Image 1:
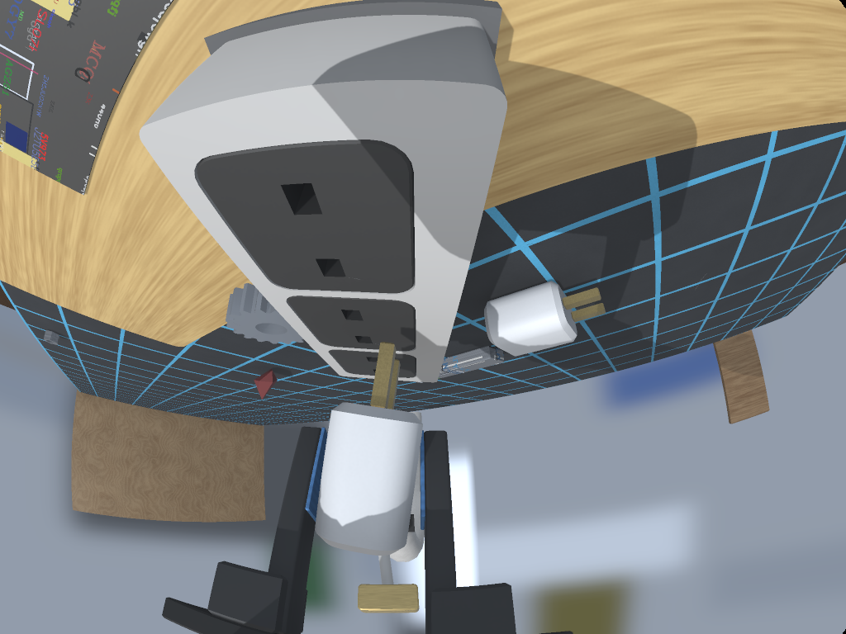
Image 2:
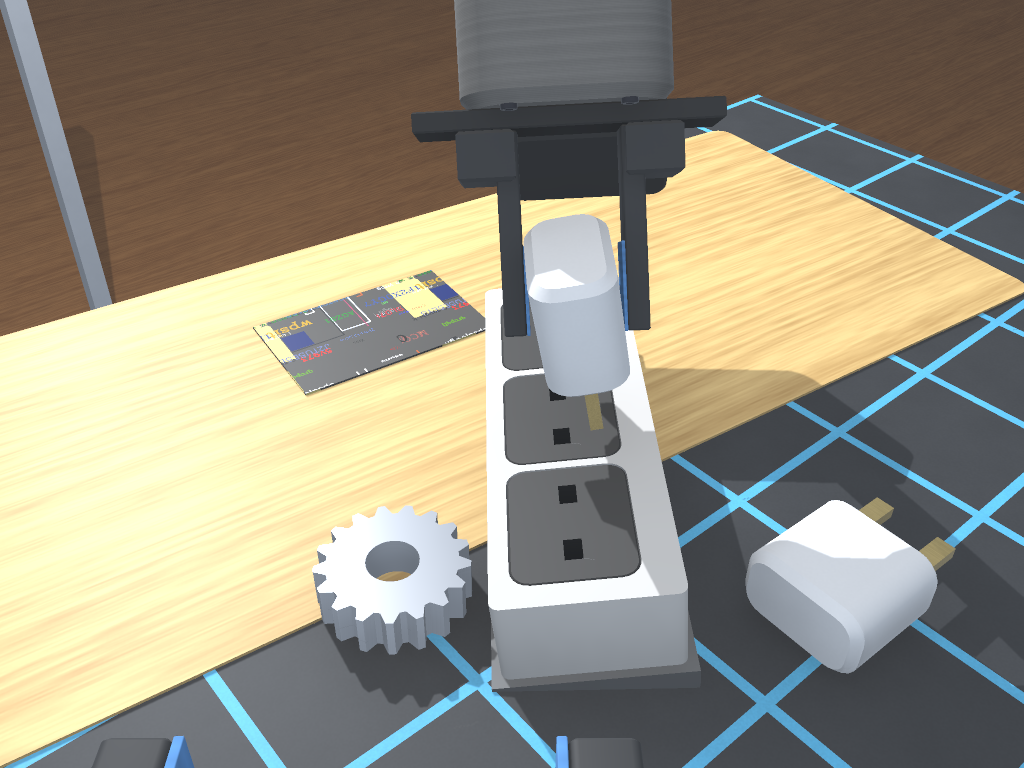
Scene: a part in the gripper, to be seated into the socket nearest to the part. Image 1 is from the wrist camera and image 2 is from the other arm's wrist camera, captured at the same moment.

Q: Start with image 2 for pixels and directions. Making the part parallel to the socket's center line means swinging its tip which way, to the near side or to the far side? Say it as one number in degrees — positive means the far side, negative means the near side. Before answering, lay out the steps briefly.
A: If it were straight, the part would be seen about 51° from end-on
It's seen about 48° from end-on
Its rear end leans 51 - 48 = 3° to the near side, so its tip points to the far side
So: -3
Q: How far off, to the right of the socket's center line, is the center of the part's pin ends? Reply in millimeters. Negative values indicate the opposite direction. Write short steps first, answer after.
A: Tip at (592, 400), socket at (559, 414)
Gap along the axis ≈ 6.6 mm
Pushed straight in, it lands at (594, 416)
Its miss has a component of 34.3 px right
Scale that way ≈ 3.09 px/mm
Offset = 34.3 / 3.09 = 11.1 mm
So: +11.1
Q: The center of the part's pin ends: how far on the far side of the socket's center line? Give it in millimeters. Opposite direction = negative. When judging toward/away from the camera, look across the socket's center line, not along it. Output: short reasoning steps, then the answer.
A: Image 2: tip at (592, 400), socket at (559, 414)
Image 1: tip at (391, 353), socket at (358, 328)
Let g be the gap along the axis, d the offset away from image 2's camera, and s the offset to the right in image 2
s ≈ 11.1 mm
In image 2 it looks 3.4 mm out along the axis: 0.77 g + 0.64 d - 0.01 s = 3.4
In image 1 it looks 6.4 mm out along the axis: 0.94 g - 0.33 d - 0.06 s = 6.4
Solving: g = 6.6 mm, d = -2.5 mm
So: -2.5
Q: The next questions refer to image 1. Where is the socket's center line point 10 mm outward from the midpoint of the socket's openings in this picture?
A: (354, 358)
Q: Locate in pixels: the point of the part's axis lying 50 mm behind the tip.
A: (368, 509)
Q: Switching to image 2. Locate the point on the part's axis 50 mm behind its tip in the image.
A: (571, 272)
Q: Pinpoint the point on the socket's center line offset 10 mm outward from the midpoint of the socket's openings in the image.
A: (557, 390)
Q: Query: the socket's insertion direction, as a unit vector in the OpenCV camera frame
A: [0.11, 0.79, 0.61]
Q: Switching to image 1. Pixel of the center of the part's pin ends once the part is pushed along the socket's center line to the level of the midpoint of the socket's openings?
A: (393, 333)
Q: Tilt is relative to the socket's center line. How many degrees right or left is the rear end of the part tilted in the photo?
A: 4° left.
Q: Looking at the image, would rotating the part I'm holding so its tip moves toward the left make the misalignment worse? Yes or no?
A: No
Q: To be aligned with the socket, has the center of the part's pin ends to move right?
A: no
